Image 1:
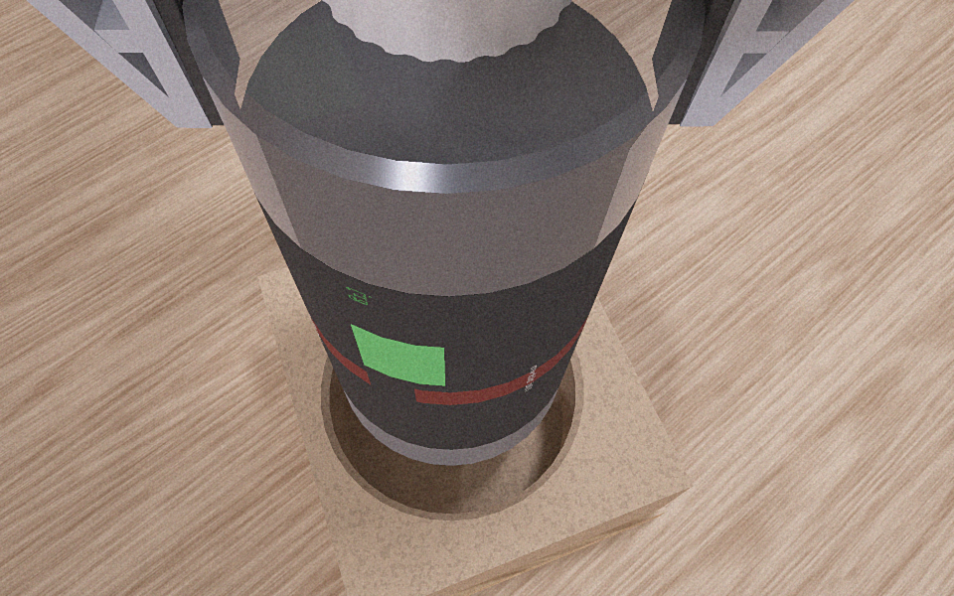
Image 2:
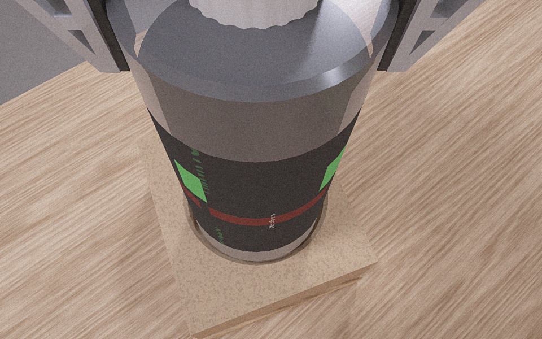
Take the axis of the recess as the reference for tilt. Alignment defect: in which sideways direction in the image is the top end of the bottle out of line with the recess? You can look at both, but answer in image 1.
Right
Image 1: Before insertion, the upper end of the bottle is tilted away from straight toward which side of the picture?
Right
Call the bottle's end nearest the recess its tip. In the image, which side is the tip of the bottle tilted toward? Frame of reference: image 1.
Left
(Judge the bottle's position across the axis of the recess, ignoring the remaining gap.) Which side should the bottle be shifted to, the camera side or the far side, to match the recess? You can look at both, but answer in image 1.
The camera side, 6 mm.
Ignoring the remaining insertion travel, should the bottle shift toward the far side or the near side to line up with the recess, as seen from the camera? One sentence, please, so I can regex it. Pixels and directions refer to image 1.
It should shift toward the near side.
